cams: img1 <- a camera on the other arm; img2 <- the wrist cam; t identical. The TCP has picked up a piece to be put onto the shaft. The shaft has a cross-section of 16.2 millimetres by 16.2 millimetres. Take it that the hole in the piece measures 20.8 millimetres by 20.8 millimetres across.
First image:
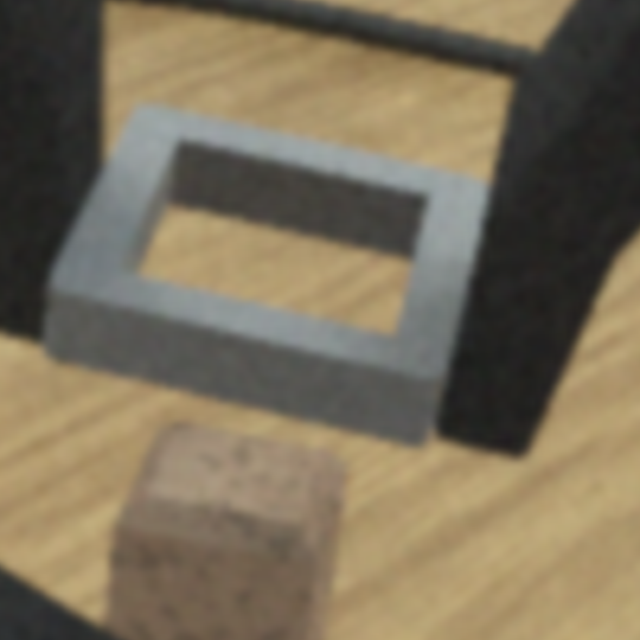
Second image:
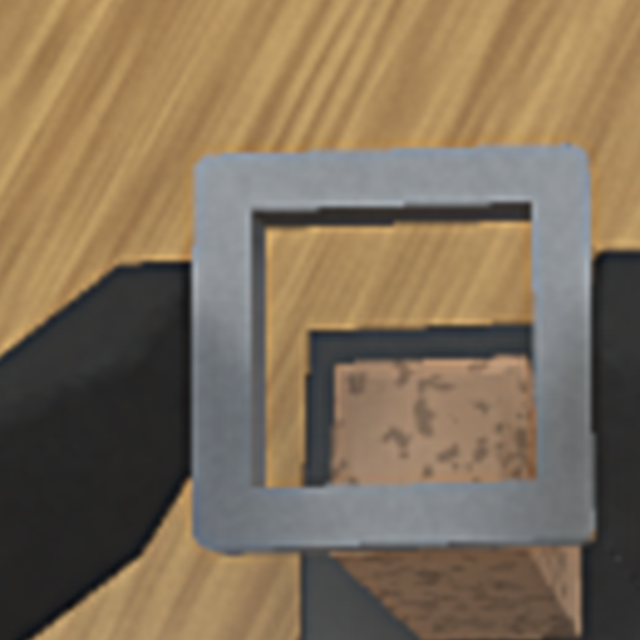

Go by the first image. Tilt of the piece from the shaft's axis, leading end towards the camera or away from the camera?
Away

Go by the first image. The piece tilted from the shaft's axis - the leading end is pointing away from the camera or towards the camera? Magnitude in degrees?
Away, 7 degrees

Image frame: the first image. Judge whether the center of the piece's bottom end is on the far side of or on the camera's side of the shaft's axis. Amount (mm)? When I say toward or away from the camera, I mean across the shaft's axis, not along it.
Far side, 3.9 mm

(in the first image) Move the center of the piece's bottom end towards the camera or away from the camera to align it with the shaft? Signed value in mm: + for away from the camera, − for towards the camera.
-3.9

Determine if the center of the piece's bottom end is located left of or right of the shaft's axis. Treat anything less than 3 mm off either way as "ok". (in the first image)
ok

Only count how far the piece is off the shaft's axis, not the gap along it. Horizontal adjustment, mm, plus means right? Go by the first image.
-0.8 mm

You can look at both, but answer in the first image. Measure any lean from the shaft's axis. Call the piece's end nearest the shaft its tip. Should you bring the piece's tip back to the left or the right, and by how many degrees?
The right, 3°

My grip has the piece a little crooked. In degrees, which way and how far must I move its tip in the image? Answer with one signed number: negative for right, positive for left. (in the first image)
-3°

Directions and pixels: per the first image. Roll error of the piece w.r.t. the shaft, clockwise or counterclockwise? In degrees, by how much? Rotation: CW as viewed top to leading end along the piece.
Counterclockwise, 1 degree
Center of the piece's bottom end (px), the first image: (268, 300)
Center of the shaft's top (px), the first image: (238, 471)
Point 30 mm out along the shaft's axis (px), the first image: (277, 119)
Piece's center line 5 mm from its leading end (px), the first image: (278, 247)
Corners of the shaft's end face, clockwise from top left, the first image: (179, 421), (325, 449), (300, 524), (146, 494)
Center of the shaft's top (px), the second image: (425, 448)
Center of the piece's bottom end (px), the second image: (402, 357)
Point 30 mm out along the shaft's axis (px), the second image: (354, 345)
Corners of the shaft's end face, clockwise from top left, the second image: (353, 379), (499, 374), (499, 519), (350, 524)
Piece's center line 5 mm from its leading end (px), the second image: (395, 346)
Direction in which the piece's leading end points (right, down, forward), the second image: [0.01, 0.17, 0.99]
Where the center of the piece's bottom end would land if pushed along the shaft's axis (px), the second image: (429, 402)
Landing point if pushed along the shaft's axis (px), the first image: (251, 448)

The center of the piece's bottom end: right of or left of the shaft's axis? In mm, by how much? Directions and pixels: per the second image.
Right, 0.3 mm
